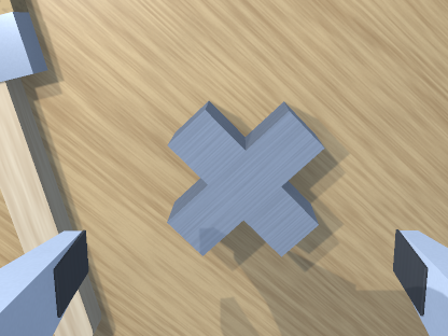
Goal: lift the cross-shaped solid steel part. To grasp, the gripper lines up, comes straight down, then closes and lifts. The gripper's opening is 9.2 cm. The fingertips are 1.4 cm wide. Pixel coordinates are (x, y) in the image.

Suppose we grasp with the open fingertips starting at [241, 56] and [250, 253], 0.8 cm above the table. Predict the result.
It's held firmly, and lifts cleanly.
